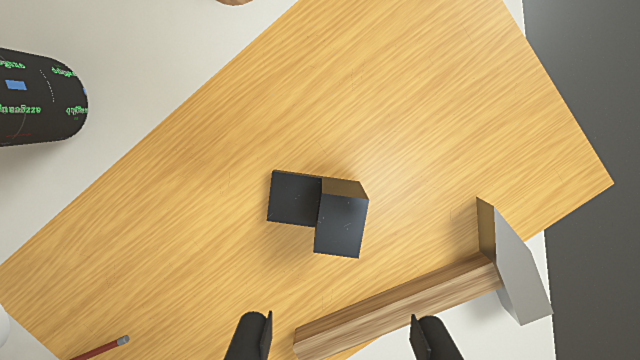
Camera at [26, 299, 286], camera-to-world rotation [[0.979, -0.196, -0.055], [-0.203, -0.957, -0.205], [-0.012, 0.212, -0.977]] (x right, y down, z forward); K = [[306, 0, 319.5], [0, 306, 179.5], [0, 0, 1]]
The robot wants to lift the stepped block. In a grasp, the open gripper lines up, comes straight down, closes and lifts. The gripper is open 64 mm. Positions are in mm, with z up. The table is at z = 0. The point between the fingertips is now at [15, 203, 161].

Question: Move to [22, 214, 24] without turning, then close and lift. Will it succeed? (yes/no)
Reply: yes
